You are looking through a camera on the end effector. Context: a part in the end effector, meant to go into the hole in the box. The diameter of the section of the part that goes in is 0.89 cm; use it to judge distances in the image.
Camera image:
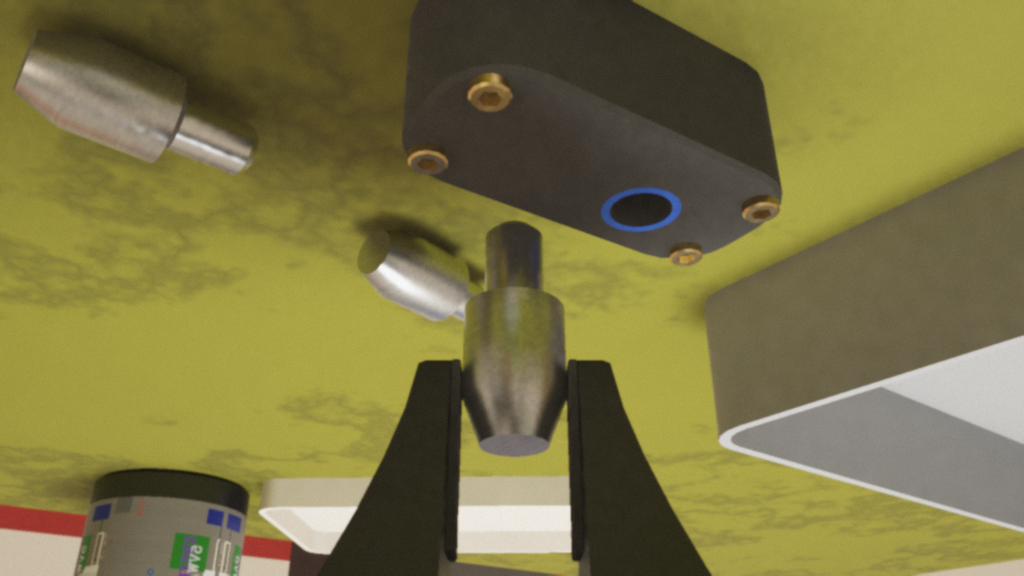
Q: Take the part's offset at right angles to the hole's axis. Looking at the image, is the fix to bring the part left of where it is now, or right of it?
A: The fix is to bring it right.

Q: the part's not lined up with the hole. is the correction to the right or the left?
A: to the right

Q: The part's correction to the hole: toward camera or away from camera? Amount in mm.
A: Toward camera, 0.8 mm.

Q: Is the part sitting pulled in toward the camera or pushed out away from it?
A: Pushed out away from the camera, 0.8 mm.
